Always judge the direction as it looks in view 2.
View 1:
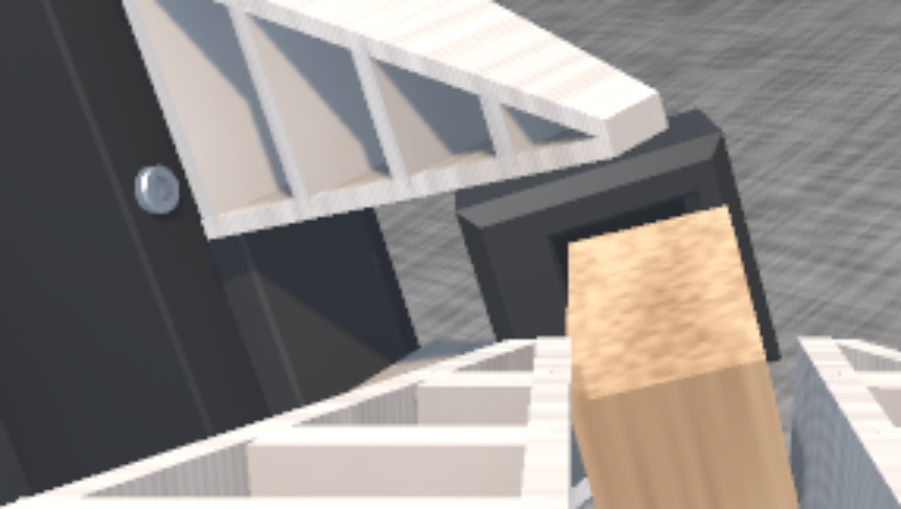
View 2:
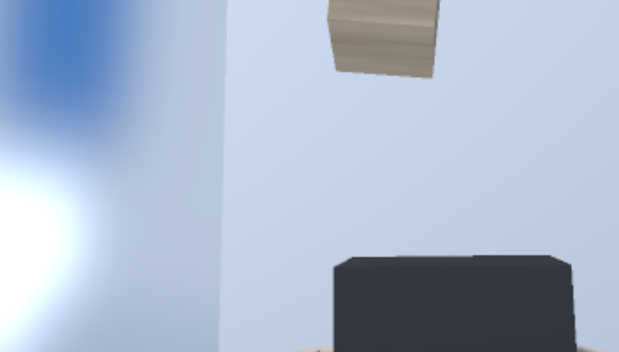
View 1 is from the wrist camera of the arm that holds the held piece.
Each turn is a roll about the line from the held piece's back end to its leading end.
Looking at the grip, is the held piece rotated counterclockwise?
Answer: no
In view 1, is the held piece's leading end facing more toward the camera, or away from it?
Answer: away
